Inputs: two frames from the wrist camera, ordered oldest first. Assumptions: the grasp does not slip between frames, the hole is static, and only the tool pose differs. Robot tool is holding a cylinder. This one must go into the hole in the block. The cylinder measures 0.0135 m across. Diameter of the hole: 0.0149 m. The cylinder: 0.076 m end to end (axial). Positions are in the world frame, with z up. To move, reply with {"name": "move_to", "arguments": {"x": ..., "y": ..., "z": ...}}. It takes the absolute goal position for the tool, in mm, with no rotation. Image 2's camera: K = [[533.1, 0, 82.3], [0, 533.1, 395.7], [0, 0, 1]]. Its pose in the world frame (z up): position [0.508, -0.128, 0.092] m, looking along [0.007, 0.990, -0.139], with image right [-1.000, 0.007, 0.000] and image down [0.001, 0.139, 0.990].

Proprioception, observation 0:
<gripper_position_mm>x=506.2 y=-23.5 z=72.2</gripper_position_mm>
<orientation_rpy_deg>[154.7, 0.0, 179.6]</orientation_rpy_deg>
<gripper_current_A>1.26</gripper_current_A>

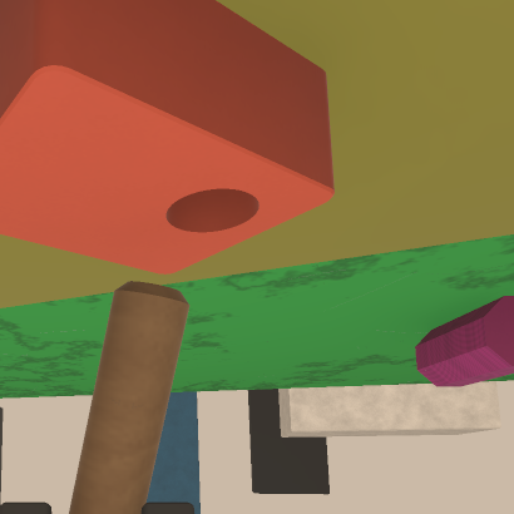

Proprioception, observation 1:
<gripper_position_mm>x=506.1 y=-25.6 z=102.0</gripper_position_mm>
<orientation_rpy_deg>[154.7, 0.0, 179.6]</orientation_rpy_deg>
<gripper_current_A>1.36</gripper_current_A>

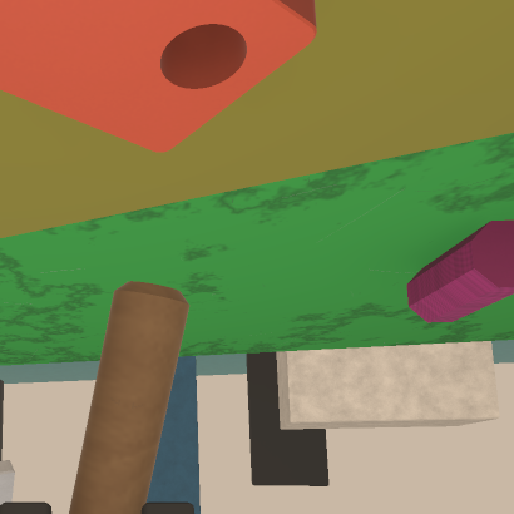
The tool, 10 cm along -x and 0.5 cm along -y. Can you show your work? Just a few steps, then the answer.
Now at x=506.1 y=-25.6 z=102.0
Move by x=-100.0 y=-5.0 z=0.0
x: 506.1 - 100.0 = 406.1
y: -25.6 - 5.0 = -30.6
z: 102.0 + 0.0 = 102.0
Final answer: {"name": "move_to", "arguments": {"x": 406.1, "y": -30.6, "z": 102.0}}
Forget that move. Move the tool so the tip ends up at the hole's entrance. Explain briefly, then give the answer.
Now at x=506.1 y=-25.6 z=102.0
Move by x=-8.7 y=-4.9 z=-40.1
x: 506.1 - 8.7 = 497.4
y: -25.6 - 4.9 = -30.5
z: 102.0 - 40.1 = 61.9
Final answer: {"name": "move_to", "arguments": {"x": 497.4, "y": -30.5, "z": 61.9}}
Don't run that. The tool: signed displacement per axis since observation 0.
x=-0.1 y=-2.1 z=29.8
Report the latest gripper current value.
1.36 A
